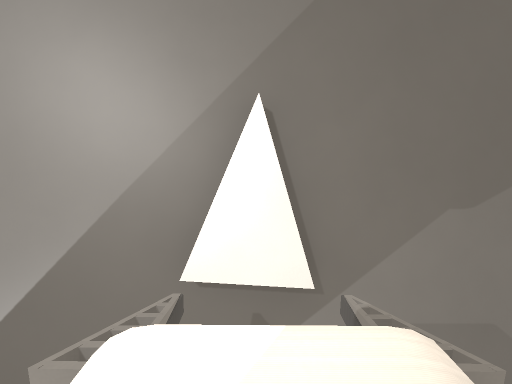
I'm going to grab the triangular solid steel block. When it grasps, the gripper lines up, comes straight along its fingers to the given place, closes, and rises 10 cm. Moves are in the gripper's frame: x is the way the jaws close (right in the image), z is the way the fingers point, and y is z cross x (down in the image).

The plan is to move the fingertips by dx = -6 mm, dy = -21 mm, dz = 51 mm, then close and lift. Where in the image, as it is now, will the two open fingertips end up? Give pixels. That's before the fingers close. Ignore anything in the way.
(196, 216) and (304, 217)

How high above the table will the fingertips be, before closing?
8 mm

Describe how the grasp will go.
It's held firmly, and lifts cleanly.

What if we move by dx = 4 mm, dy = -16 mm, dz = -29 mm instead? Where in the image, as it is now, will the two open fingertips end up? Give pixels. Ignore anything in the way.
(168, 311) and (394, 312)

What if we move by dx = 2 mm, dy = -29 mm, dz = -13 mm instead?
(175, 245) and (363, 247)
